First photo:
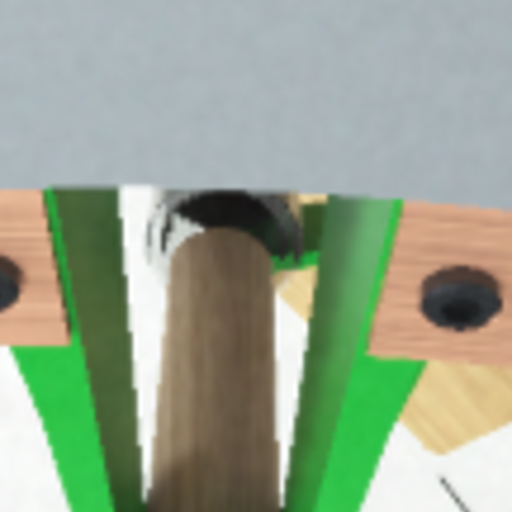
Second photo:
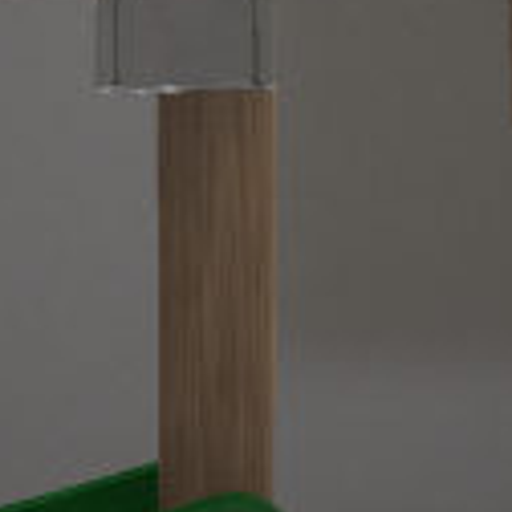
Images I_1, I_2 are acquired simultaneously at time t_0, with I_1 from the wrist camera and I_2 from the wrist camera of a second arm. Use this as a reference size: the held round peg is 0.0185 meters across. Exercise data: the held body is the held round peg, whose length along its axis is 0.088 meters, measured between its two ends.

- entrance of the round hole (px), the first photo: (223, 248)
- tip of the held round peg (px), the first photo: (221, 271)
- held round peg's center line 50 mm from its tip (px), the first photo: (214, 458)
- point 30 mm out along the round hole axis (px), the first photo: (220, 348)
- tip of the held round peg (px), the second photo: (217, 92)
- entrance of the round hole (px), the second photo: (186, 90)
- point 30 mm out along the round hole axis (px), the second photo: (186, 283)
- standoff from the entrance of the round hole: 0 mm
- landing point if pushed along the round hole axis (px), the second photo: (217, 90)
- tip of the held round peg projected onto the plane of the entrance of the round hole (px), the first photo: (221, 270)
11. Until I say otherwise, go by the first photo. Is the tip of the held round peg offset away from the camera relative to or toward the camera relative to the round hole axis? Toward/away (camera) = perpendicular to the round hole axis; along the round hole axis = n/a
away
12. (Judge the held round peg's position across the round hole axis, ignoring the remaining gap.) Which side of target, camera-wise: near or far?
Far.
